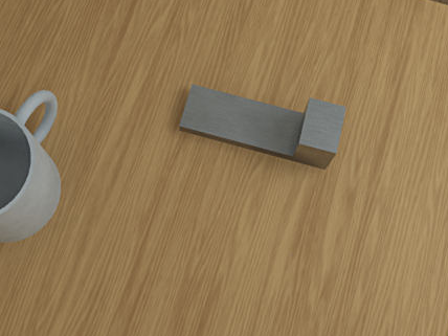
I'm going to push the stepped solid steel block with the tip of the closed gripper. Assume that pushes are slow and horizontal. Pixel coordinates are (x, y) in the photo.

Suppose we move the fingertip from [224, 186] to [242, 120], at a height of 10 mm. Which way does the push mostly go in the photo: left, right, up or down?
up

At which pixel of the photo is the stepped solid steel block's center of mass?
[281, 128]

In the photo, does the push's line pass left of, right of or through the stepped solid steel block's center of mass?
Left of it

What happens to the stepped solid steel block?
It slides, and turns clockwise by about 25° (seen from above).
